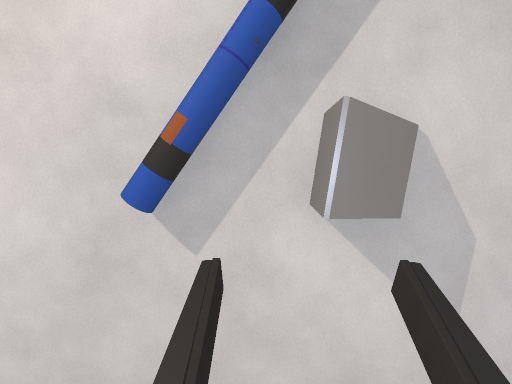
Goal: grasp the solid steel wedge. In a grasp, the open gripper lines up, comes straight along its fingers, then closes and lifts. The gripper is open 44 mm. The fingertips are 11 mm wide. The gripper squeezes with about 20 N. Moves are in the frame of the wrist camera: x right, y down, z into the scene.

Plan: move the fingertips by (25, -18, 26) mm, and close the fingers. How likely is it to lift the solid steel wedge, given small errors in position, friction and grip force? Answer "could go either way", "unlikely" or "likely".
unlikely
